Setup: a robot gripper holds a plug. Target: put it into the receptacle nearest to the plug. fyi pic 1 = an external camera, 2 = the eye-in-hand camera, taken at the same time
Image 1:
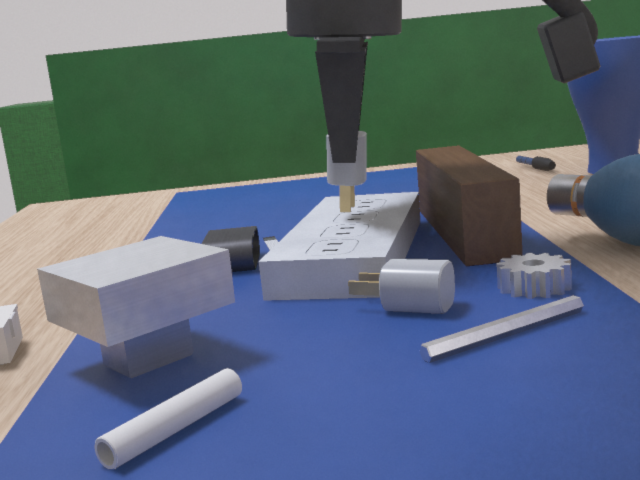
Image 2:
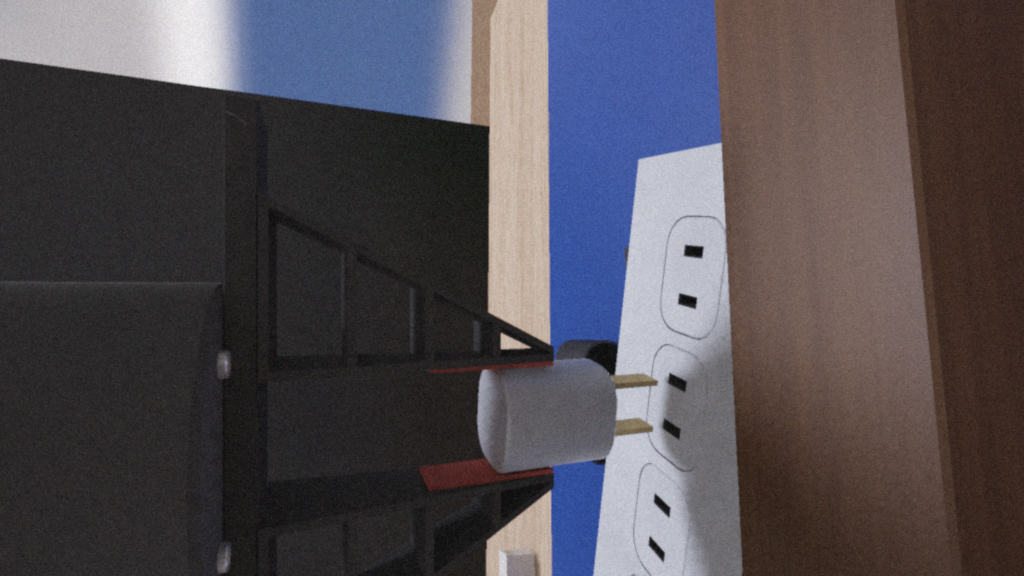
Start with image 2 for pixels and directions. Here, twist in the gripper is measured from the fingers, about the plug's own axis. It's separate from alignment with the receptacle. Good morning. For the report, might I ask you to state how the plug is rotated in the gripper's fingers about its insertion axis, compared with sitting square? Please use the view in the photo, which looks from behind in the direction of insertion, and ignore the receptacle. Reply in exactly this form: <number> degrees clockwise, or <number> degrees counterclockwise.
8 degrees clockwise
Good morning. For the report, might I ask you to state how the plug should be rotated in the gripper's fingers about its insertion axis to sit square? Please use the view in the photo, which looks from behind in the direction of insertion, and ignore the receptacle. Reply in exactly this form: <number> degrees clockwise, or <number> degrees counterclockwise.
8 degrees counterclockwise
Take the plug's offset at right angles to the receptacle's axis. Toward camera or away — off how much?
5 mm away from the camera.
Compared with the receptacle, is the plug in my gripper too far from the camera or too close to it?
It's too far from the camera.
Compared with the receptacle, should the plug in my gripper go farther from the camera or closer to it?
It should go closer to the camera.
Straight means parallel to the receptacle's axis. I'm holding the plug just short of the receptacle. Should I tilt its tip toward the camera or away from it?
Toward the camera.
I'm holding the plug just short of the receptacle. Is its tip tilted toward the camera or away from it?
Away from the camera.
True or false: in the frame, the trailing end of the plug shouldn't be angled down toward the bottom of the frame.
True
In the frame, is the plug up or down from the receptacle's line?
It's up from the line in the frame.
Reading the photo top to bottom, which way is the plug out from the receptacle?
Toward the top
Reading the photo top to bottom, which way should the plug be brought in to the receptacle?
Toward the bottom
